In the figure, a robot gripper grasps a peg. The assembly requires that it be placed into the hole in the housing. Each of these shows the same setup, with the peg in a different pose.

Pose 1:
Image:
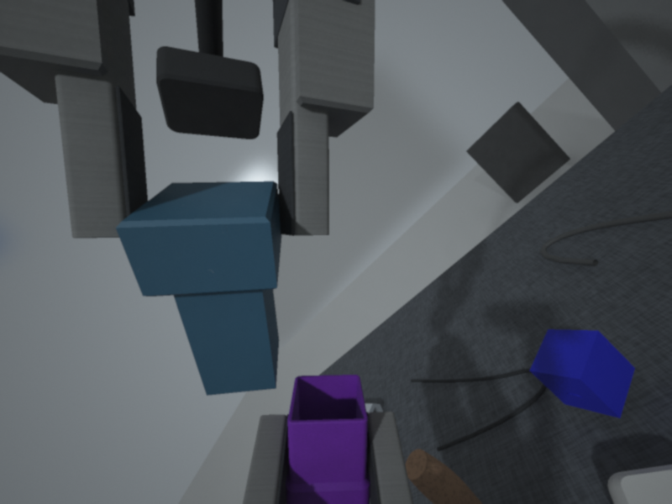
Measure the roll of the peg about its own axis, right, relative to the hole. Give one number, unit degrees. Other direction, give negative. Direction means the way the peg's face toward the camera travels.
5
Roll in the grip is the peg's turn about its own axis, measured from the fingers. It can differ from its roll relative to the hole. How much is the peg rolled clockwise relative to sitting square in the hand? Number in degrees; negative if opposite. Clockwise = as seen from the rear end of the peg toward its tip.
13
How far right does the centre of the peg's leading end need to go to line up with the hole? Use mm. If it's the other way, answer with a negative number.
28
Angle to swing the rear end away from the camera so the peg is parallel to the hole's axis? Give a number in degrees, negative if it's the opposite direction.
18
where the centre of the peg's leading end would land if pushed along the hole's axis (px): [248, 392]
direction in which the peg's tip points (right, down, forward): [-0.02, 0.86, 0.51]

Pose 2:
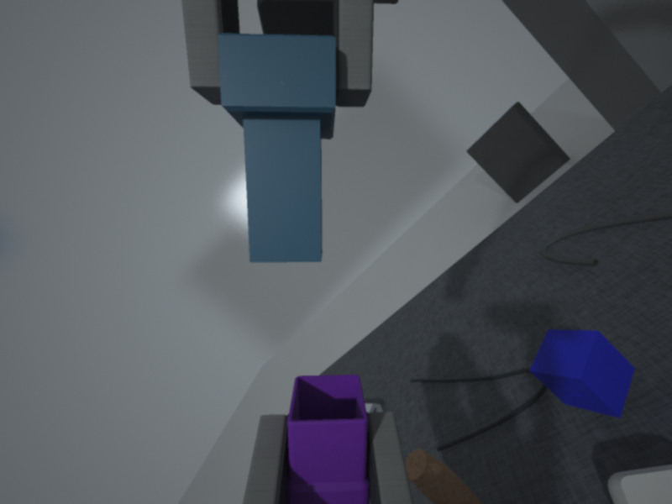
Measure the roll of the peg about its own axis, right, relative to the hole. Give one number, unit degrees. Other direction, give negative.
0
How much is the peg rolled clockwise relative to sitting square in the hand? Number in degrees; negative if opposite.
0
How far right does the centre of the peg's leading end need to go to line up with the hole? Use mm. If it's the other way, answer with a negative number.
12
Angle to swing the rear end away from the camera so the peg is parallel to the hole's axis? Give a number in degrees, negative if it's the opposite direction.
-3
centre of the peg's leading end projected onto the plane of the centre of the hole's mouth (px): [294, 384]
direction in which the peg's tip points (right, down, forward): [0.00, 0.99, 0.16]

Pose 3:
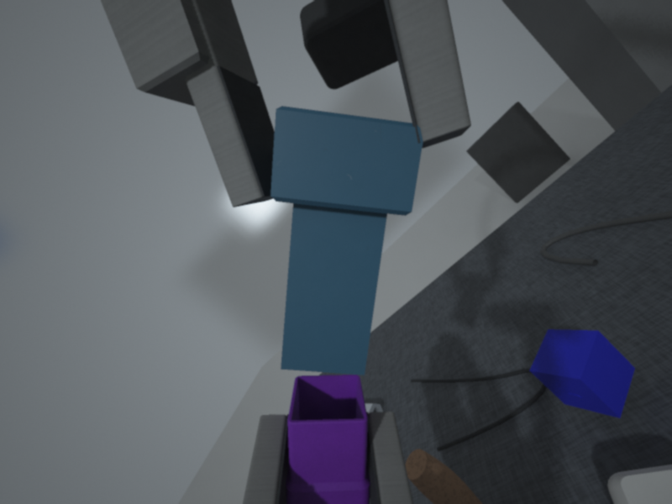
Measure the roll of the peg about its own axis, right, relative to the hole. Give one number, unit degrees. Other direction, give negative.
0
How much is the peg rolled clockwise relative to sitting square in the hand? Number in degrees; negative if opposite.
-21
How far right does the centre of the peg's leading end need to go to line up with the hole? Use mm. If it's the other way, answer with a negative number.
1
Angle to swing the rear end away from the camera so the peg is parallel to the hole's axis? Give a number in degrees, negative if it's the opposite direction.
0
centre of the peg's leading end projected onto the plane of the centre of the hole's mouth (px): [323, 423]
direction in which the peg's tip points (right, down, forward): [-0.11, 0.97, 0.21]

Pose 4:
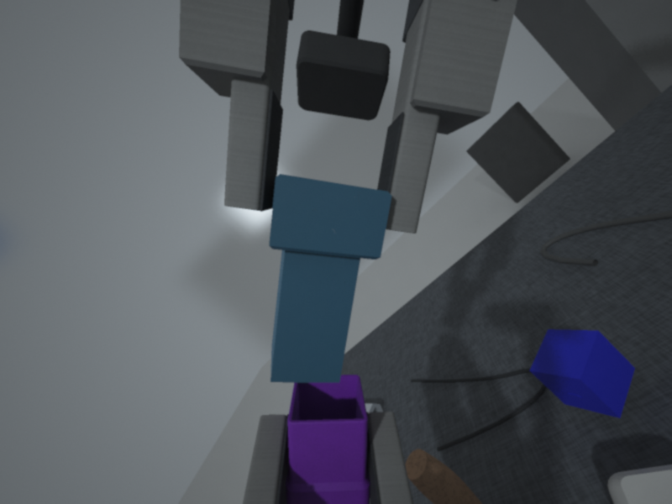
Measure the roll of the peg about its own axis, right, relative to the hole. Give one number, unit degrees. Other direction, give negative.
9
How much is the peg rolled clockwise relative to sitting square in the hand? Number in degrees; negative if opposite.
-9
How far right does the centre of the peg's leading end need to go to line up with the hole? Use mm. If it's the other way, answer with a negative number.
9
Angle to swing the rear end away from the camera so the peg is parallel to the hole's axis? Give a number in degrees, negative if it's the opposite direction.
1
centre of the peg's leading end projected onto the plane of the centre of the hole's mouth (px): [303, 395]
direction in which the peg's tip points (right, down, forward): [-0.15, 0.96, 0.22]

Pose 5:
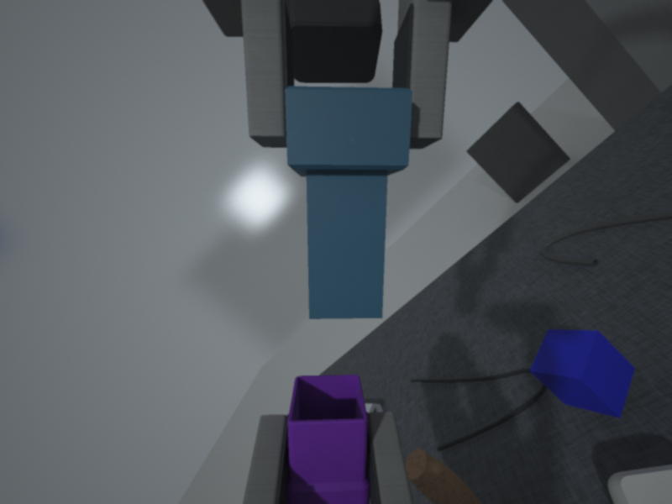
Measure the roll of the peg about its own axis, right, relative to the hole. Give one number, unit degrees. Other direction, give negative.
0
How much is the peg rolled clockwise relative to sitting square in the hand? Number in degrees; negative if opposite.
0
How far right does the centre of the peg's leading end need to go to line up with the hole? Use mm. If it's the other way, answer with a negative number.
-6
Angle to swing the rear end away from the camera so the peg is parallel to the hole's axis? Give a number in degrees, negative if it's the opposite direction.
0
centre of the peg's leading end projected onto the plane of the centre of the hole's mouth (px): [343, 395]
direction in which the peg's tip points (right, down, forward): [0.00, 0.98, 0.21]

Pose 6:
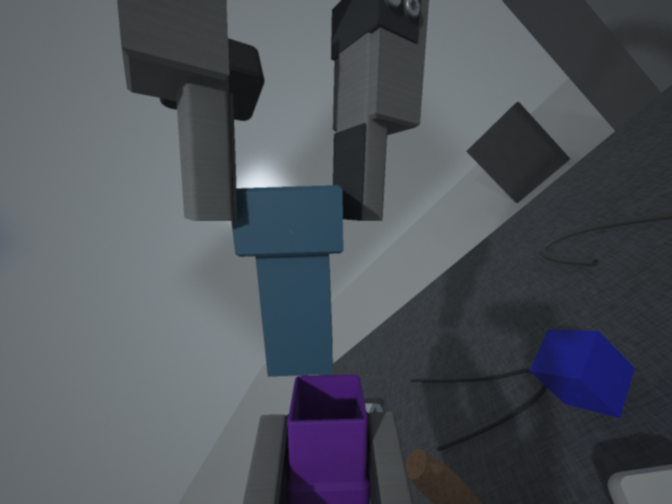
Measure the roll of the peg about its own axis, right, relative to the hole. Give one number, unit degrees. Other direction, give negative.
-1
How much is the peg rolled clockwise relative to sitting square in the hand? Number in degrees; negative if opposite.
32
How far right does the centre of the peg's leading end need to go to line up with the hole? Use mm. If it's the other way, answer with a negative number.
9
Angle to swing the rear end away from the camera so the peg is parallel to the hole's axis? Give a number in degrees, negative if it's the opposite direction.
2
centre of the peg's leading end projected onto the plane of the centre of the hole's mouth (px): [304, 385]
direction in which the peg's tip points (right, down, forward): [0.03, 0.97, 0.25]

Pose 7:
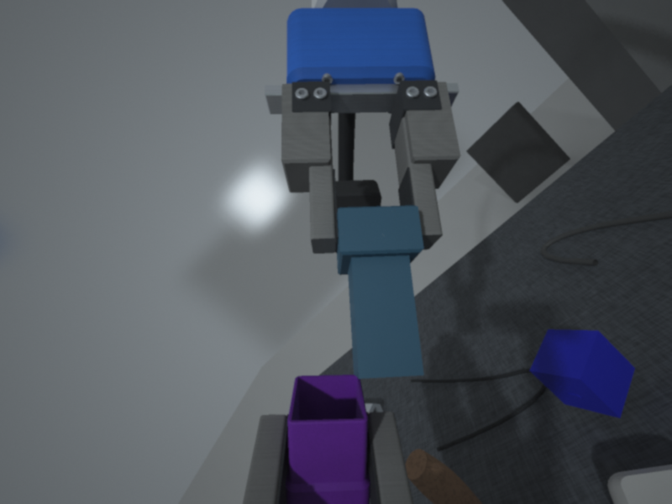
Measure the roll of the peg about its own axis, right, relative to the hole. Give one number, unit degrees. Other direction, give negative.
0
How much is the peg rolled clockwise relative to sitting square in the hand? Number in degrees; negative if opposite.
0
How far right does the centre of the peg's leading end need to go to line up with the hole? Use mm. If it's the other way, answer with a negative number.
-21
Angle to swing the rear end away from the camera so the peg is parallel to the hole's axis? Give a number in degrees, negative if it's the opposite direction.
-29
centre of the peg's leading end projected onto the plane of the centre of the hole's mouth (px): [385, 388]
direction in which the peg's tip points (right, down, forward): [0.05, 0.96, -0.29]

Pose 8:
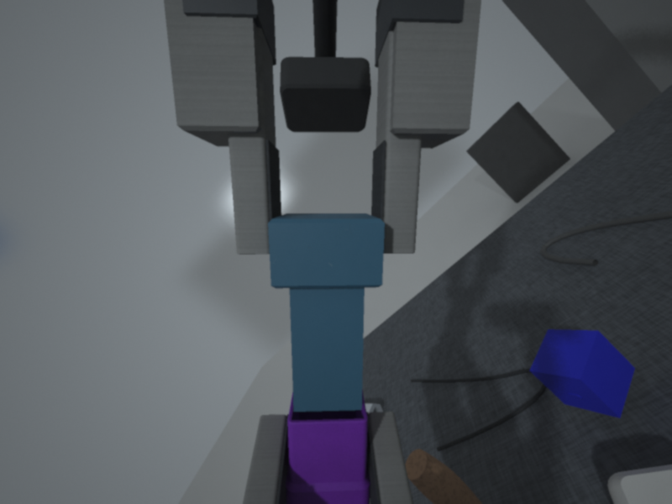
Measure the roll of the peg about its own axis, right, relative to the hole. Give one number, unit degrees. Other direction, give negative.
0
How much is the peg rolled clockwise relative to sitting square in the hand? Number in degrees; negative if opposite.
0
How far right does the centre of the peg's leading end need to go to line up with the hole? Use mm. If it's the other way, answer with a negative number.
0
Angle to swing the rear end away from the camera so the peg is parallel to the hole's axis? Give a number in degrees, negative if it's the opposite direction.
0
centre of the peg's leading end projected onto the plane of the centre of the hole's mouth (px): [327, 395]
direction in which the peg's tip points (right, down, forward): [0.00, 0.98, 0.21]
